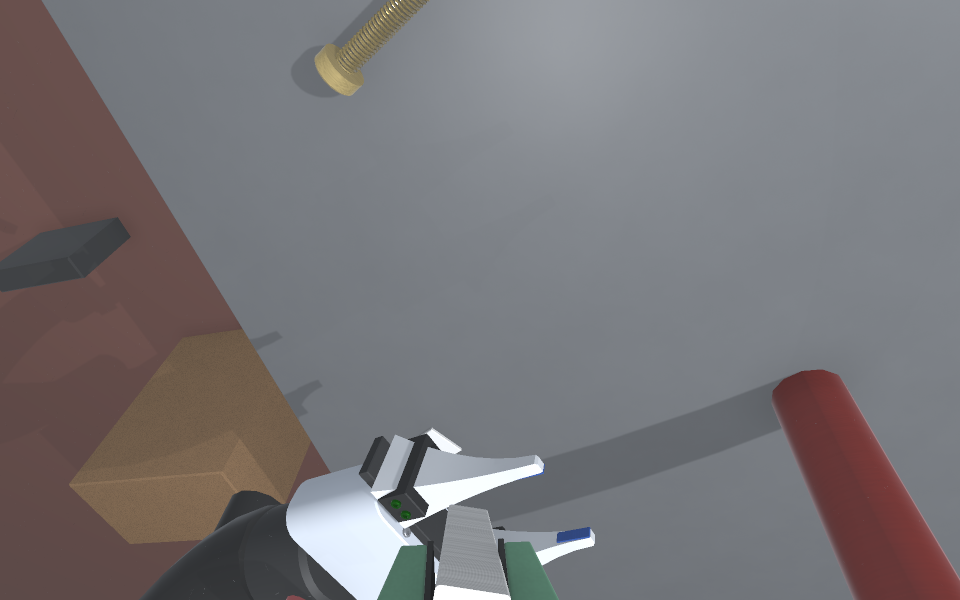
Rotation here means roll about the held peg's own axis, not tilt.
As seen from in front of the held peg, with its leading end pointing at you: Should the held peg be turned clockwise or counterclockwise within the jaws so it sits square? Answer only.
Clockwise
